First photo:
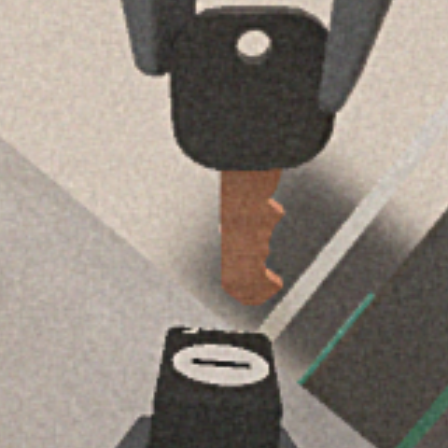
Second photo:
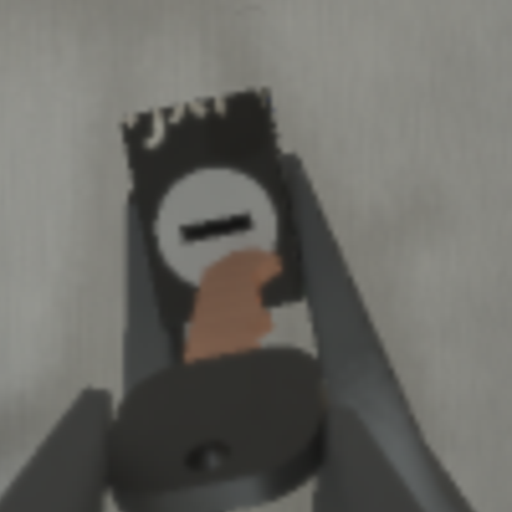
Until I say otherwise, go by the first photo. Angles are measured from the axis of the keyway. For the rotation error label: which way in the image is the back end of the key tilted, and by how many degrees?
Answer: Left, 5°
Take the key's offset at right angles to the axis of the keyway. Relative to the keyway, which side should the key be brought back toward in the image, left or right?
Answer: Left
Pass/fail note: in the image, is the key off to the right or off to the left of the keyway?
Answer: Off to the right
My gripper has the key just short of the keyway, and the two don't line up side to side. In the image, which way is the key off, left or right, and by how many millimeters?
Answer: Right, 3.5 mm
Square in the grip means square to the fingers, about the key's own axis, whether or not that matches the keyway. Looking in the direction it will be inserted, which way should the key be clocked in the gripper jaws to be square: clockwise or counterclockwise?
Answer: Clockwise
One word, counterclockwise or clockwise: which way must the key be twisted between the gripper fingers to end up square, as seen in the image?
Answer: clockwise
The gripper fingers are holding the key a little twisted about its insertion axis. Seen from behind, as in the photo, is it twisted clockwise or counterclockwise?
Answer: Counterclockwise
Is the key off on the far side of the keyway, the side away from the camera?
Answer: No
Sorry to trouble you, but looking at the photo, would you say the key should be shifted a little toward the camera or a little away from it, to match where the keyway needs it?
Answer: away
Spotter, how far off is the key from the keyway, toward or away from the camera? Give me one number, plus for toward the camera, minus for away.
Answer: +2.5 mm
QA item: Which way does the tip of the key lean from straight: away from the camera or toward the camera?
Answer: The tip leans 21° away from the camera.
